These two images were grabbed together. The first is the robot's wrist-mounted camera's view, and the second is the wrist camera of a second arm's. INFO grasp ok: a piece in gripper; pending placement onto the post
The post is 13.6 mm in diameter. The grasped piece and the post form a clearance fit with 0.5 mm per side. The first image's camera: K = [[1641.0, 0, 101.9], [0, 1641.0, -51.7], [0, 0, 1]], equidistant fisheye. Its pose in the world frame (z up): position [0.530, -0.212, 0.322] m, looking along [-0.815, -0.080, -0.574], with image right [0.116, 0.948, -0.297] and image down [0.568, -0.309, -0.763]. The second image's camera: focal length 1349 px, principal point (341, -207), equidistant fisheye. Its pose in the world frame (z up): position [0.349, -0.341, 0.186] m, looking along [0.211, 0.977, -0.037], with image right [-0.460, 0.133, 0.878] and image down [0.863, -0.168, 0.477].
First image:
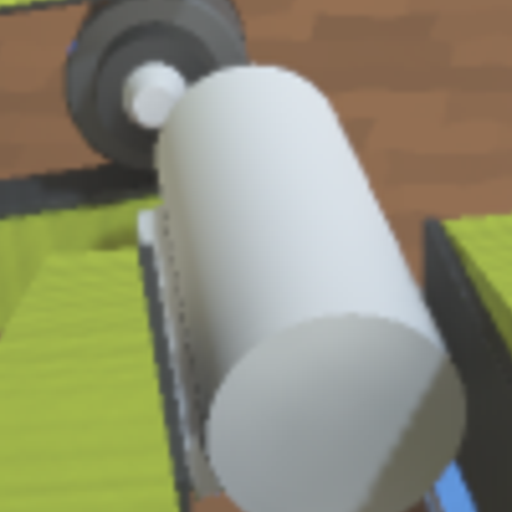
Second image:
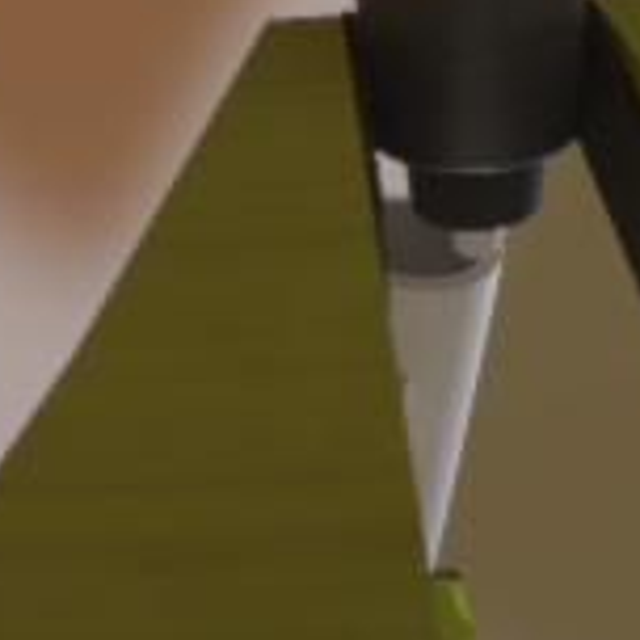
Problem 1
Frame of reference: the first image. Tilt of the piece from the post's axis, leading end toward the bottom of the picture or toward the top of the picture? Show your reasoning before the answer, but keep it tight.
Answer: Leading end at (249, 152)
50 mm back along its center line: (332, 412)
If it were straight, that would be at (272, 304)
The difference has a component of 113.0 px toward the bottom of the picture
At about 13.36 px/mm, that's 113.0 / 13.36 = 8.5 mm
Its rear end leans asin(8.5 / 50) = 10° that way, so its leading end points toward the top of the picture
So: Up
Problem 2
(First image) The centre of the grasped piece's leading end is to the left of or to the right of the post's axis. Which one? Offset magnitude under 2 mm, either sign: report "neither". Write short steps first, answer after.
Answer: Leading end at (249, 152), post at (154, 105)
Gap along the axis ≈ 3.0 mm
Pushed straight on, it lands at (248, 146)
Its miss has a component of 94.3 px right
Scale that way ≈ 9.96 px/mm
Offset = 94.3 / 9.96 = 9.5 mm
So: Right
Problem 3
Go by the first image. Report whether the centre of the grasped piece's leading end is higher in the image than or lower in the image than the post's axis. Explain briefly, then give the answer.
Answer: Leading end at (249, 152), post at (154, 105)
Gap along the axis ≈ 3.0 mm
Pushed straight on, it lands at (248, 146)
Its miss has a component of 39.8 px toward the bottom of the picture
Scale that way ≈ 9.76 px/mm
Offset = 39.8 / 9.76 = 4.1 mm
So: Lower
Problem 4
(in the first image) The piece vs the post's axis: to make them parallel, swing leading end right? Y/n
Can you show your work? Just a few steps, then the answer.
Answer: Leading end at (249, 152)
50 mm back along its center line: (332, 412)
If it were straight, that would be at (272, 304)
The difference has a component of 65.2 px right
At about 14.24 px/mm, that's 65.2 / 14.24 = 4.6 mm
Its rear end leans asin(4.6 / 50) = 5° that way, so its leading end points left
So: Yes
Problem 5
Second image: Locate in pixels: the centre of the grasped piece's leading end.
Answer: (414, 238)
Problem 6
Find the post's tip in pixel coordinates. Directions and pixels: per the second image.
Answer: (477, 248)
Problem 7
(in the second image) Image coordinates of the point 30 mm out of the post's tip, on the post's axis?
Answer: (483, 489)
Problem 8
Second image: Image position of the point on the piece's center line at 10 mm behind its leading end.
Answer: (400, 316)
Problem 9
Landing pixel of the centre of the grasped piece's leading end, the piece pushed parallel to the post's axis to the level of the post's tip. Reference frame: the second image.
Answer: (413, 212)
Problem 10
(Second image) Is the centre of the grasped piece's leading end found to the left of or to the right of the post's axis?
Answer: Left
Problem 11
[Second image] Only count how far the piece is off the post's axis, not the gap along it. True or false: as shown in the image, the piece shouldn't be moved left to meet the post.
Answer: True
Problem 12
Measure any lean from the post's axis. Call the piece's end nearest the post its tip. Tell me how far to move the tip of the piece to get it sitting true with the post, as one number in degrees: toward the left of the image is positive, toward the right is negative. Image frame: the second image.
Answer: 11°
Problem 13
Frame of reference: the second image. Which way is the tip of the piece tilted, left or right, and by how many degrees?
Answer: Right, 11 degrees
